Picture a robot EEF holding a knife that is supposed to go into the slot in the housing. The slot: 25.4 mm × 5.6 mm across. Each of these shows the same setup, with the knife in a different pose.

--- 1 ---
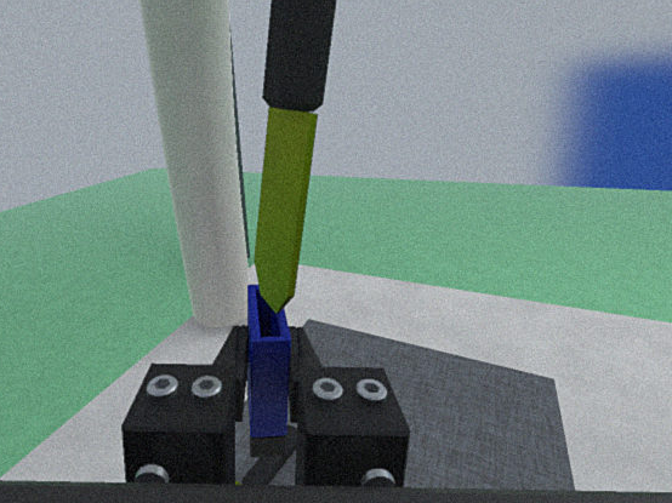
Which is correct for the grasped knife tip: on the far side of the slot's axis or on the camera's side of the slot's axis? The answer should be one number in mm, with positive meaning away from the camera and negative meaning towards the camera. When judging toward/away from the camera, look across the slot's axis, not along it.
-9.4
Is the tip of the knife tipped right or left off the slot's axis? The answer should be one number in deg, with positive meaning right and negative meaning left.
-4
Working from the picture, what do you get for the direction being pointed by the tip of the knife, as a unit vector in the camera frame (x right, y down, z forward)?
[-0.10, 0.96, 0.25]

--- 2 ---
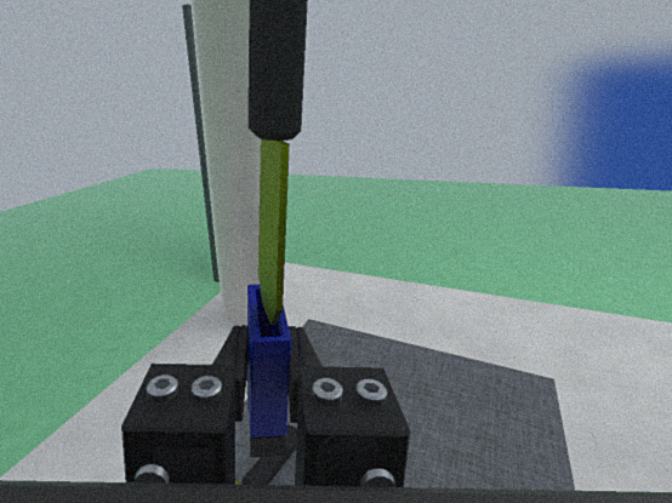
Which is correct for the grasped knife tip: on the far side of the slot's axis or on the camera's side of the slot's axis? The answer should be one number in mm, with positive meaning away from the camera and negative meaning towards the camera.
-3.4
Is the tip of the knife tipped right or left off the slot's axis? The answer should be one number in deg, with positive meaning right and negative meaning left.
0
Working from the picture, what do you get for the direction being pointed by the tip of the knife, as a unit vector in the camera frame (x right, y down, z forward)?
[-0.03, 0.96, 0.28]
